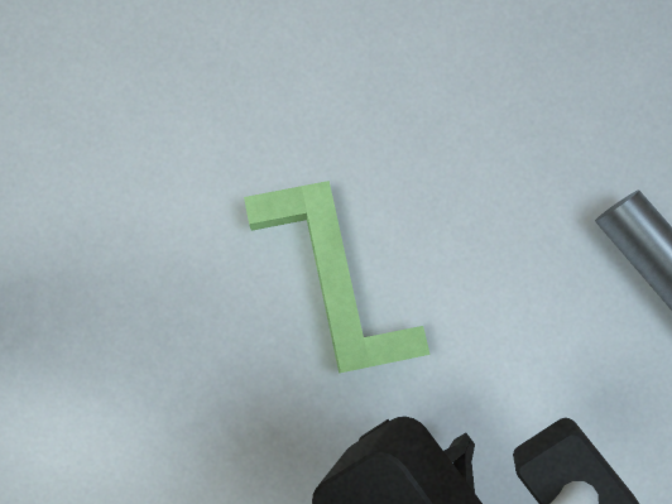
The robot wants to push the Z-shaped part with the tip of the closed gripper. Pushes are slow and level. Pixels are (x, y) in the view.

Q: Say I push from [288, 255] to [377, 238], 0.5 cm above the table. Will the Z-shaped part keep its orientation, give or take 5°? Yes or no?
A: No
